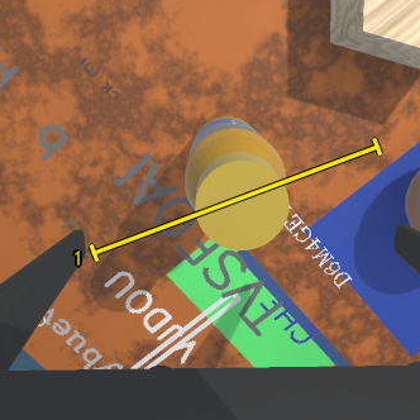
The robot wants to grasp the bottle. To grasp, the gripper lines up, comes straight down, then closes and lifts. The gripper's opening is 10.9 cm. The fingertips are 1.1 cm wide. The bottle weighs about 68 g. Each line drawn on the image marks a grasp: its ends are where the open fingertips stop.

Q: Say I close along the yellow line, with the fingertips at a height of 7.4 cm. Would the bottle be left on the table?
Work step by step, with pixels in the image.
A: Open fingertips: (94, 253) and (377, 146)
Way in: clear.
The fingers overlap it by 2.2 cm from their tips.
Width at the pads: 3.2 cm
Once gripped, the pads press on it about 25° from head-on.
Weight: about 68 g
Center of mass: (231, 167), 0.5 cm horizontally from the middle of where it's gripped
The pads can hold that.
Answer: No
